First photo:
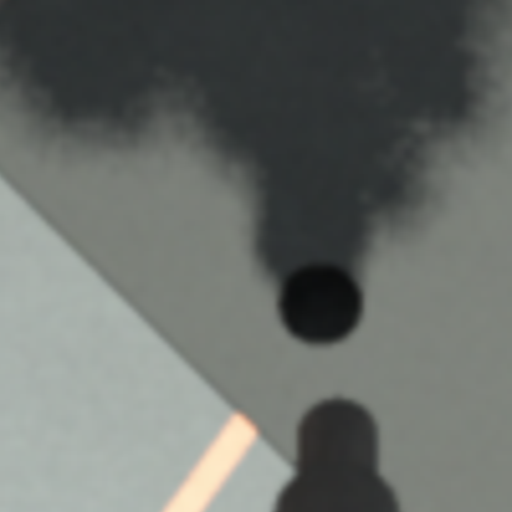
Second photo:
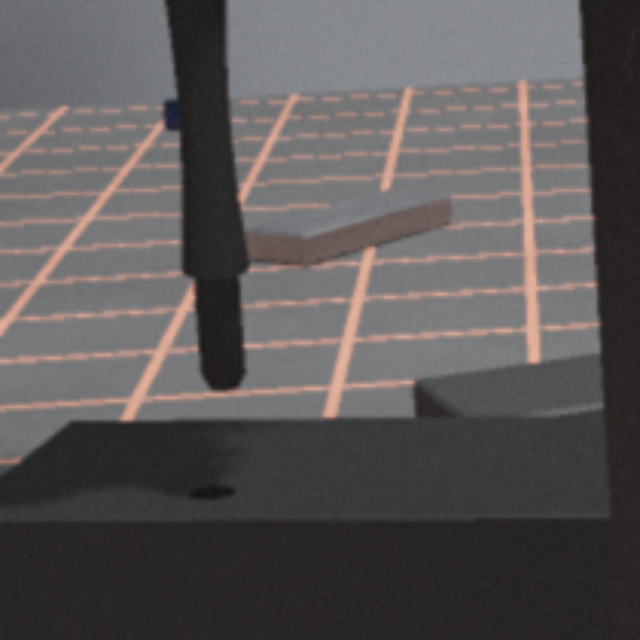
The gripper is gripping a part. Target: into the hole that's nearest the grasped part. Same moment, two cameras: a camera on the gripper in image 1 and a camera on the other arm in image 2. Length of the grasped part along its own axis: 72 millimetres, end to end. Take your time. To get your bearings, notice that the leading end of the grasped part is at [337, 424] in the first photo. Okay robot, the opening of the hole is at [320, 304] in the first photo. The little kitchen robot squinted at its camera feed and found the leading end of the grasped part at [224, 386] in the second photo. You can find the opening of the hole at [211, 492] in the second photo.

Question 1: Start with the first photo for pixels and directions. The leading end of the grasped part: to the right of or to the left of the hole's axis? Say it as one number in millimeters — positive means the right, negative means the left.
0.7

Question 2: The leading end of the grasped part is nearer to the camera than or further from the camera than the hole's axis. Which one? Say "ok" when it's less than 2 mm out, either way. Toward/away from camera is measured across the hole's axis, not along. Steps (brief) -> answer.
The first photo: leading end at [337, 424], hole at [320, 304]
The second photo: leading end at [224, 386], hole at [211, 492]
Let g be the gap along the axis, d the offset away from the first photo's camera, and s the offset to the right in the first photo
s ≈ 0.7 mm
In the first photo it looks 6.9 mm out along the axis: 0.26 g + 0.97 d - 0.01 s = 6.9
In the second photo it looks 10.8 mm out along the axis: 0.96 g - 0.25 d + 0.14 s = 10.8
Solving: g = 12.2 mm, d = 3.9 mm
Answer: Further

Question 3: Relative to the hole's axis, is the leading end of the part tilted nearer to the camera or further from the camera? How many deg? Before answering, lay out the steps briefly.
If it were straight, the part would be seen about 17° from end-on
It's seen about 23° from end-on
Its tail end leans 23 - 17 = 6° further from the camera, so its leading end points nearer to the camera
Answer: Nearer, 6°
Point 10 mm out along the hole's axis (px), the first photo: [322, 349]
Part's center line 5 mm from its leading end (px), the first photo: [337, 460]
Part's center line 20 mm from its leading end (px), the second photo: [210, 200]
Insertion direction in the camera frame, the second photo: [0.04, 0.94, 0.33]
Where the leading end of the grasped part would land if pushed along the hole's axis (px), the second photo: [236, 498]
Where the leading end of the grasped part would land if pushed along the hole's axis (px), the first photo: [334, 365]
